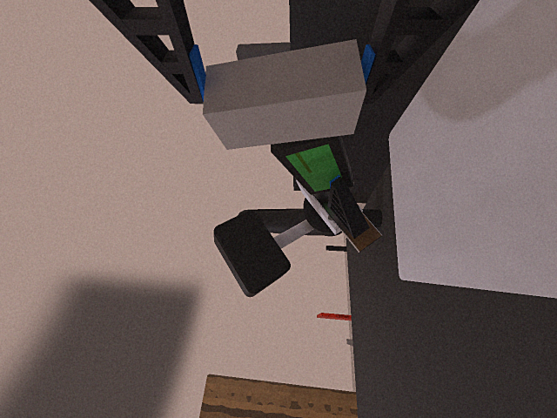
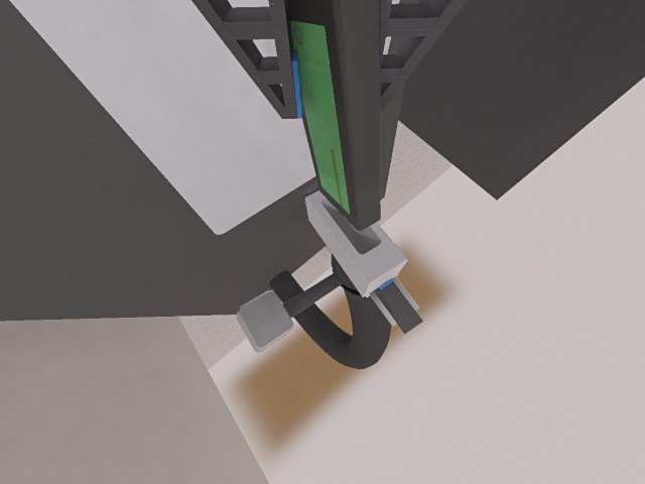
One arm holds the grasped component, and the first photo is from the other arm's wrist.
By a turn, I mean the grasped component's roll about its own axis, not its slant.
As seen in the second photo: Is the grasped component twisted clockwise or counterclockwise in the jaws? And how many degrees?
30° counterclockwise
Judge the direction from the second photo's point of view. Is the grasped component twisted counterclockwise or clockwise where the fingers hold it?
counterclockwise
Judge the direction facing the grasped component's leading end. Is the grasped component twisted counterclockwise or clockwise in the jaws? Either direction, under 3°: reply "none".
clockwise
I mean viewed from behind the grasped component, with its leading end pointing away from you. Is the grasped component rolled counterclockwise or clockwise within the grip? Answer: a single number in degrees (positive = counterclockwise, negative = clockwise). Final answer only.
30
